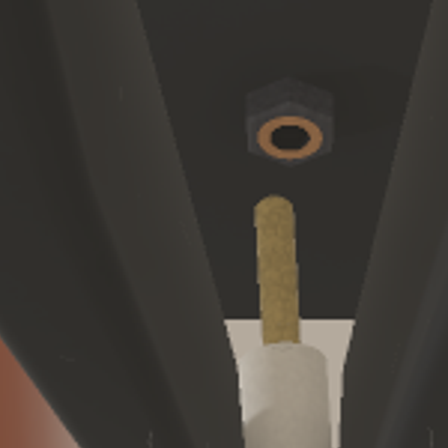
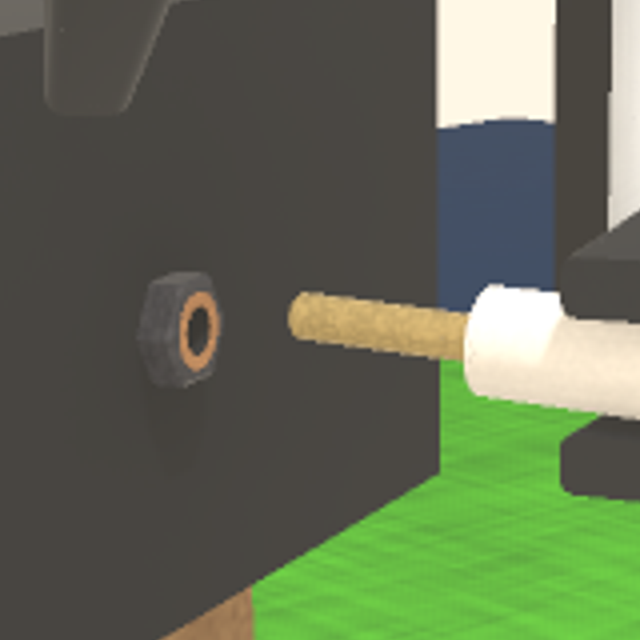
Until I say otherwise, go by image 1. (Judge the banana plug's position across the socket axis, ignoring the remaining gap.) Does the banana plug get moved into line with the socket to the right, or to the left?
right
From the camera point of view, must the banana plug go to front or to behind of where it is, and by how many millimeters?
To behind, 1 mm
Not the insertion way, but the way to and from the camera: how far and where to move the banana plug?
1 mm farther from the camera
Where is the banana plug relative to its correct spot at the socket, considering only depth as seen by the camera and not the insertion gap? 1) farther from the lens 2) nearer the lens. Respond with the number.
2
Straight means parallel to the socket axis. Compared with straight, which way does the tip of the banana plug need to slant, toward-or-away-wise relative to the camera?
Away from the camera
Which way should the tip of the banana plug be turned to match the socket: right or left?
Right
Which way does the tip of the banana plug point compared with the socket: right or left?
Left
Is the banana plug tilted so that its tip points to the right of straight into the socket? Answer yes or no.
no
